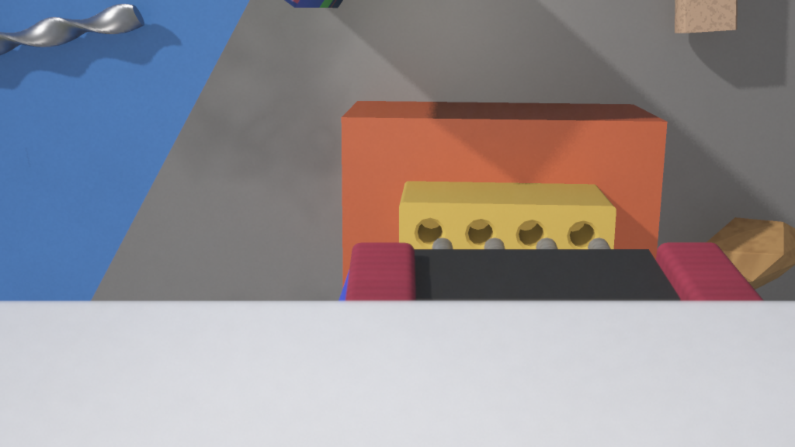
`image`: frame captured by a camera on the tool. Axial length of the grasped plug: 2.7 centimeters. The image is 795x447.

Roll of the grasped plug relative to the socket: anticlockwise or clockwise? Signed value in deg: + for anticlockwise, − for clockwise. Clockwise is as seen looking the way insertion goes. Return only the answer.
+0.2

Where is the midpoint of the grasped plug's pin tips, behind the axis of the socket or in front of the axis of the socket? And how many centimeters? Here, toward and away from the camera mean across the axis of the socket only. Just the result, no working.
0.2 cm behind

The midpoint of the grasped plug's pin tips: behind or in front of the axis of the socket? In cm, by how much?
0.2 cm behind

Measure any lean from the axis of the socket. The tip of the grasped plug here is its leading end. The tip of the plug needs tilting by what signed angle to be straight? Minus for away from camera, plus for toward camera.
-8.7°

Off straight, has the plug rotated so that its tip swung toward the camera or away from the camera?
Toward the camera

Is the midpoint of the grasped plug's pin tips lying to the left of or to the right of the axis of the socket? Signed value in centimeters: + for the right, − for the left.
+0.2

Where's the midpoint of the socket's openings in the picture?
(506, 234)

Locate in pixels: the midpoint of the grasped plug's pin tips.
(520, 247)

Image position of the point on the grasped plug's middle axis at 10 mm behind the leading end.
(528, 274)

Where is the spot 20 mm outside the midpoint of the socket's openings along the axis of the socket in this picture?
(515, 271)

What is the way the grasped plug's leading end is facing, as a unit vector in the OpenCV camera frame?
[0.00, -0.38, 0.93]

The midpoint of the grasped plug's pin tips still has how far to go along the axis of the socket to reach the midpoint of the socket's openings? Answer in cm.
Hard to tell when looking along the axis: about 0 to 0.9 cm. A side view would help.

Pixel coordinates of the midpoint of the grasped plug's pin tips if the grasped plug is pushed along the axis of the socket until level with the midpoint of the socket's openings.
(518, 241)
